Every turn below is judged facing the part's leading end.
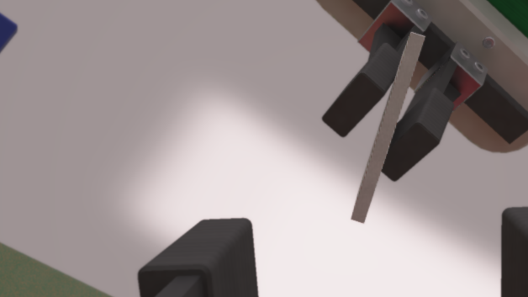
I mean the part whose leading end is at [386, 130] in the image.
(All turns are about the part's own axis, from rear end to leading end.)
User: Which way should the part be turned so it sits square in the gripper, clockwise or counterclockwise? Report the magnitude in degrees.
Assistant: 23.4° clockwise
